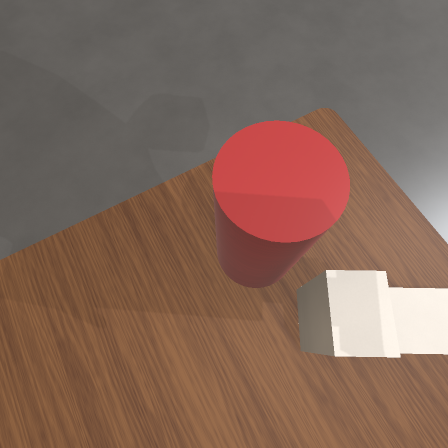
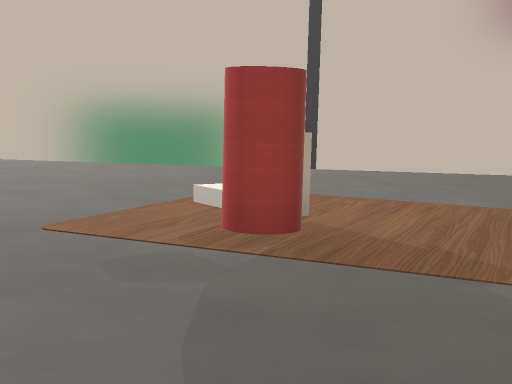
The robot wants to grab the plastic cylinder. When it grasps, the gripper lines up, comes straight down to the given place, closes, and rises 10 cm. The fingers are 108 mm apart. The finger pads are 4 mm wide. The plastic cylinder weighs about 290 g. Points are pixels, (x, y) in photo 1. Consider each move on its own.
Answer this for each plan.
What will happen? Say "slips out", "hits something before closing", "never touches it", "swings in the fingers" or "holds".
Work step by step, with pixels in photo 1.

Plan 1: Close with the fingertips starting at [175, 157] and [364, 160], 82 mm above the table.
Way in: clear.
The fingers overlap it by 34 mm from their tips.
They meet a corner or a slope.
That's too steep for friction to hold.
Answer: slips out

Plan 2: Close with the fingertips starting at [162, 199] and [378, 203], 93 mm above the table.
Way in: clear.
The fingers overlap it by 22 mm from their tips.
Width at the pads: 58 mm
Once gripped, the pads press on it head-on.
Weight: about 290 g
Center of mass: [263, 224], 2 mm horizontally from the middle of where it's gripped
The pads can hold that.
Answer: holds
